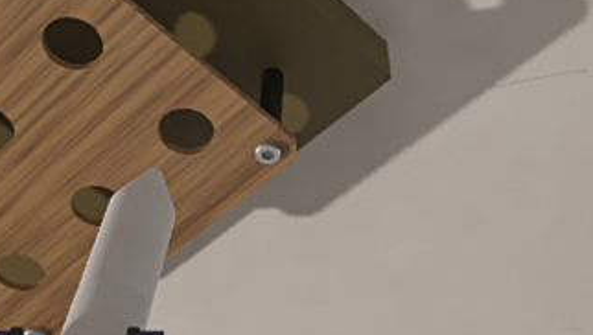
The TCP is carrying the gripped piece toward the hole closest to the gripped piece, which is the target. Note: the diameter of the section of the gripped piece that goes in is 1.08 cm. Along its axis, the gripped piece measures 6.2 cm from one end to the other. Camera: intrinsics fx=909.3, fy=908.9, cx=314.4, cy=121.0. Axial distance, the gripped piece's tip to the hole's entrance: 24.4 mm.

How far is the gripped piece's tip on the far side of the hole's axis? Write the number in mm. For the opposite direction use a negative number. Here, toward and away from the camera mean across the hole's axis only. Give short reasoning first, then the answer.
Leading end at (154, 174), hole at (186, 131)
Gap along the axis ≈ 24.4 mm
Pushed straight in, it lands at (172, 94)
Its miss has a component of 33.5 px closer to the camera
Scale that way ≈ 4.15 px/mm
Offset = 33.5 / 4.15 = 8.1 mm
Final answer: -8.1
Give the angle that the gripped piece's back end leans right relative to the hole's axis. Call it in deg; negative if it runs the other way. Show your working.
Leading end at (154, 174)
30 mm back along its center line: (113, 303)
If it were straight, that would be at (124, 305)
The difference has a component of 11.5 px left
At about 7.07 px/mm, that's 11.5 / 7.07 = 1.6 mm
Its back end leans asin(1.6 / 30) = 3° that way, so its leading end points right
Final answer: -3
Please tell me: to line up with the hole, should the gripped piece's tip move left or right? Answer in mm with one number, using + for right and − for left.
4.1
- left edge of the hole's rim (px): (157, 126)
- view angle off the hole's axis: 37°
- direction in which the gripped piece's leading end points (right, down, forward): [0.05, -0.57, 0.82]
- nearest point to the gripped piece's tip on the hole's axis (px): (170, 213)
